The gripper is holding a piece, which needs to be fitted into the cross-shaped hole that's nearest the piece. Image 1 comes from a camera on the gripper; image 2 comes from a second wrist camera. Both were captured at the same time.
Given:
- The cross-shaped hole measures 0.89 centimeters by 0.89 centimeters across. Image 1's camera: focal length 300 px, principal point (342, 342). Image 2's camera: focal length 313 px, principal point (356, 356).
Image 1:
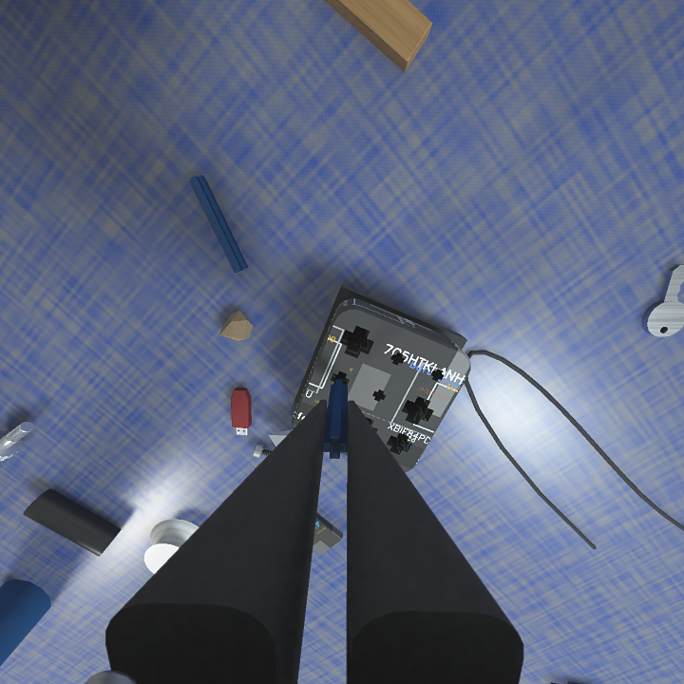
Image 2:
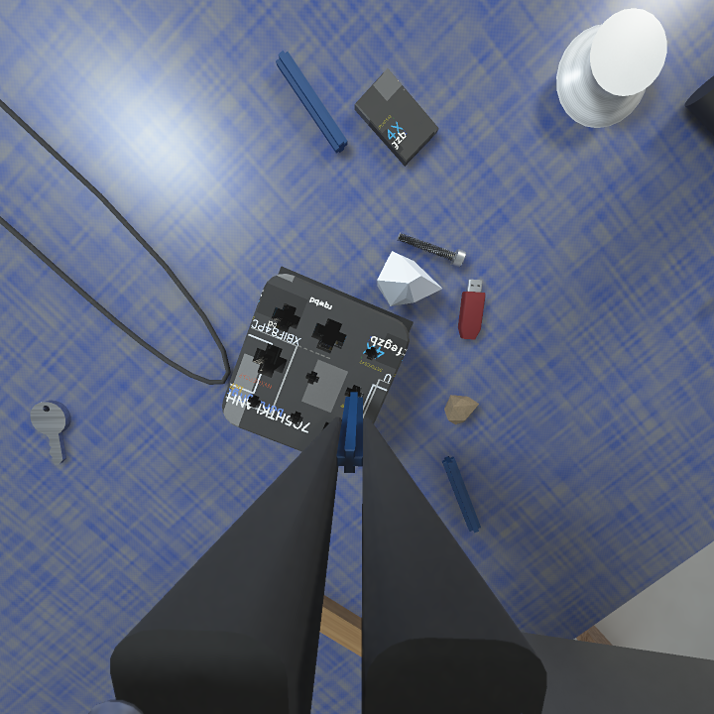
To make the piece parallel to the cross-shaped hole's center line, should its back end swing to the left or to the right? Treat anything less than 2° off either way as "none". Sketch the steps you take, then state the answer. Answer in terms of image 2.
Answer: Leading end at (354, 399)
50 mm back along its center line: (349, 459)
If it were straight, that would be at (353, 449)
The difference has a component of 4.1 px to the left
At about 3.33 px/mm, that's 4.1 / 3.33 = 1.2 mm
Its back end leans asin(1.2 / 50) = 1° that way, so its leading end points to the right
So: none
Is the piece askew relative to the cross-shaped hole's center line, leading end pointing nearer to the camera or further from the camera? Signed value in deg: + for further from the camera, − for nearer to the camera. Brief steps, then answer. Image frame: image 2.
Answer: If it were straight, the piece would be seen about 17° from end-on
It's seen about 21° from end-on
Its back end leans 21 - 17 = 4° further from the camera, so its leading end points nearer to the camera
So: -4
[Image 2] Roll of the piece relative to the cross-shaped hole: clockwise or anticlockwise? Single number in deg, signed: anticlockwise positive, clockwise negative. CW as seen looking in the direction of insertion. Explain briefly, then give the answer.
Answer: Across its leading end, its midline runs from (345, 399) to (362, 400)
Matched to the cross-shaped hole, that would run from (346, 396) to (362, 403)
So it's rolled about 22° anticlockwise
So: 22
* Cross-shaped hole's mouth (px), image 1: (339, 380)
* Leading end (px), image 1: (339, 387)
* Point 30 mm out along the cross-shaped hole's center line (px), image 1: (336, 409)
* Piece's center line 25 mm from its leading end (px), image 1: (337, 410)
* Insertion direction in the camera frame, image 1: [0.04, -0.29, 0.96]
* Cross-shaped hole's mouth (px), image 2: (354, 394)
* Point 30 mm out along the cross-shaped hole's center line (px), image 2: (354, 415)
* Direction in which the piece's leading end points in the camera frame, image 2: [0.02, -0.22, 0.97]
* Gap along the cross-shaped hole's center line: 8.6 mm
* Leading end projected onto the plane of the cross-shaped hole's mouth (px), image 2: (354, 394)
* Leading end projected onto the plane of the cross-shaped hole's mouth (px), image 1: (340, 379)
